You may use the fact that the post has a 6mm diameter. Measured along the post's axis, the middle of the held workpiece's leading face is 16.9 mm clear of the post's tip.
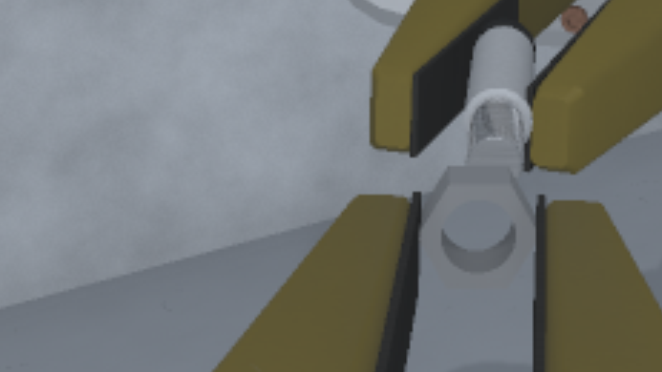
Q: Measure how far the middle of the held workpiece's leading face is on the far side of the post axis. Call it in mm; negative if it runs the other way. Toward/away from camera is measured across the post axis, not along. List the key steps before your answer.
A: Leading end at [476, 215], post at [494, 165]
Gap along the axis ≈ 16.9 mm
Pushed straight on, it lands at [483, 153]
Its miss has a component of 10.8 px to the near side
Scale that way ≈ 9.59 px/mm
Offset = 10.8 / 9.59 = 1.1 mm
=> -1.1
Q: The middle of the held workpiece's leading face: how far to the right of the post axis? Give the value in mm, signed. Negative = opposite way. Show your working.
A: Leading end at [476, 215], post at [494, 165]
Gap along the axis ≈ 16.9 mm
Pushed straight on, it lands at [483, 153]
Its miss has a component of 11.7 px left
Scale that way ≈ 9.74 px/mm
Offset = 11.7 / 9.74 = 1.2 mm
=> -1.2
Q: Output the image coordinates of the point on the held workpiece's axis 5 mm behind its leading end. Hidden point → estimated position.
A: [478, 236]
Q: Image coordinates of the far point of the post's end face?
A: [491, 192]
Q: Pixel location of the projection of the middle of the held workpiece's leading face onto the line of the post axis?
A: [488, 228]
